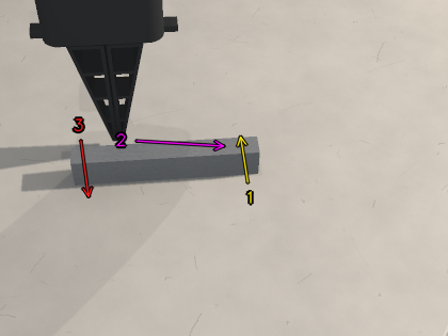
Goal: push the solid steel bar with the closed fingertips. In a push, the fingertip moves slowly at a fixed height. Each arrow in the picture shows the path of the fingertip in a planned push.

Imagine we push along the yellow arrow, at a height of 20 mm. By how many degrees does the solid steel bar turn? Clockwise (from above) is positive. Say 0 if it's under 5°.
-18
